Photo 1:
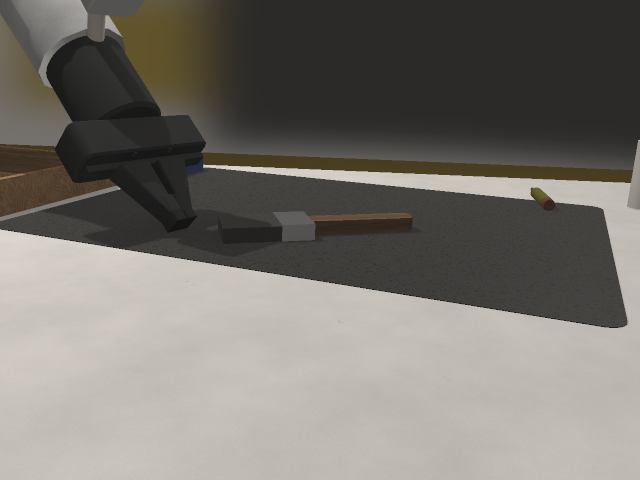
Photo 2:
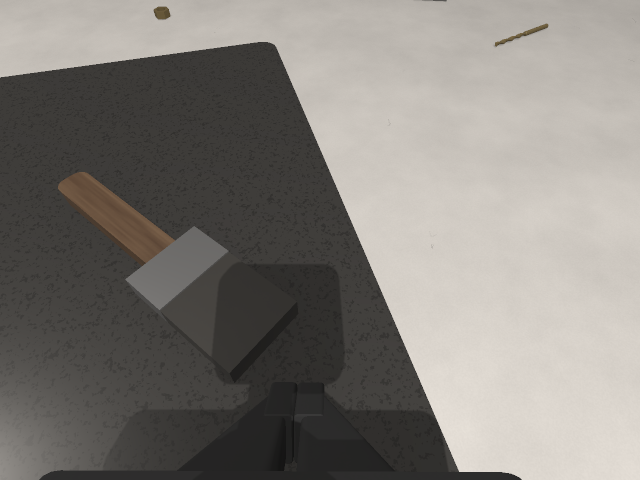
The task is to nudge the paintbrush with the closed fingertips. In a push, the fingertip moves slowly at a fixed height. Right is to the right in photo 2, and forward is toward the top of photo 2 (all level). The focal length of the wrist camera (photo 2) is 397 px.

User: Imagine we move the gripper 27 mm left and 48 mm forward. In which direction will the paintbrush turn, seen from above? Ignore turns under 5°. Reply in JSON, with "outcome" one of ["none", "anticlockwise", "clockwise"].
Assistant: {"outcome": "anticlockwise"}

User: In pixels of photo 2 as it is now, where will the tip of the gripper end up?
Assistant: [245, 297]
